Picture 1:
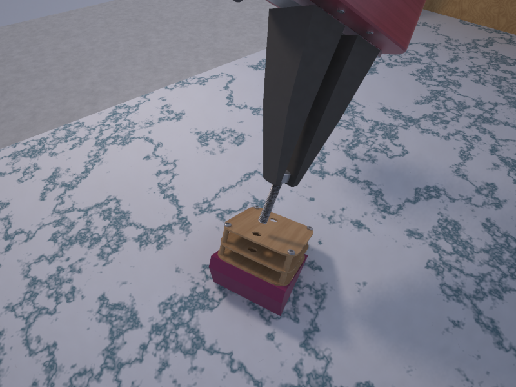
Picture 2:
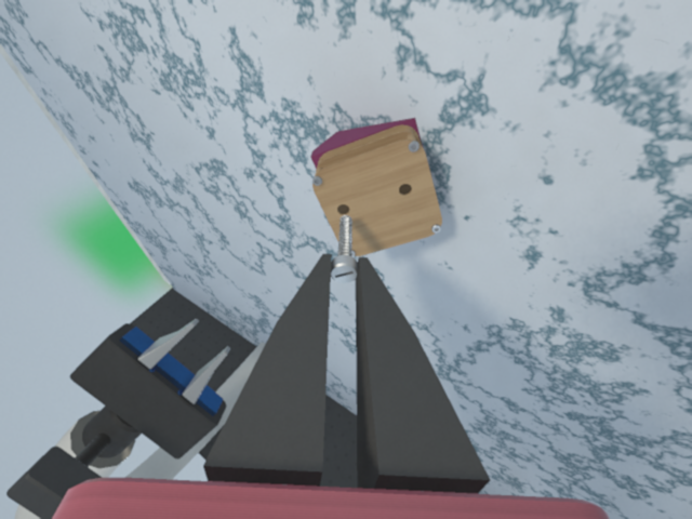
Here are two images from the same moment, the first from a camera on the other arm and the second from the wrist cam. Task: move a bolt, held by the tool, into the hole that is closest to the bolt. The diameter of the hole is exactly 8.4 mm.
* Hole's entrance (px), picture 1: x=256, y=233
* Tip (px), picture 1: x=262, y=221
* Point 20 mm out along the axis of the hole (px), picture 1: x=262, y=213
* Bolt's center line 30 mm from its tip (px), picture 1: x=274, y=191
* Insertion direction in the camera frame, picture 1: [-0.23, 0.92, 0.31]
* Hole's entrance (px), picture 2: x=343, y=209
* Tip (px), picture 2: x=345, y=220
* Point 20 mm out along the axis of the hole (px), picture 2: x=341, y=225
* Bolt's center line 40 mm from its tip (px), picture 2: x=344, y=262
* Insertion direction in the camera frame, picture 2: [0.04, -0.60, 0.80]
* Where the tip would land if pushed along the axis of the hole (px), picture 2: x=346, y=211
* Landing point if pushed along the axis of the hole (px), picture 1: x=259, y=233

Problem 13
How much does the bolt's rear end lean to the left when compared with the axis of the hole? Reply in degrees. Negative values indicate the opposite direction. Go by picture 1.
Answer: -6

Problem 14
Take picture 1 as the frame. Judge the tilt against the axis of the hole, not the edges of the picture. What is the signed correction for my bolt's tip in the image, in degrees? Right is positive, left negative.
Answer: 6°

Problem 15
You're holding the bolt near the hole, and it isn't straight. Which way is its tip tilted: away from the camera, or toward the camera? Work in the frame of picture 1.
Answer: away

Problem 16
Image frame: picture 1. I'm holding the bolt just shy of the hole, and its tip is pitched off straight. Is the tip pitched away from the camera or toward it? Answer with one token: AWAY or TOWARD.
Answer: AWAY

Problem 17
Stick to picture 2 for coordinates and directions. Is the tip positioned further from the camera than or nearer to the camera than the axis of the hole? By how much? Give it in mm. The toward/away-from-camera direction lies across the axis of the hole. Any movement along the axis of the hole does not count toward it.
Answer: Further, 0.6 mm
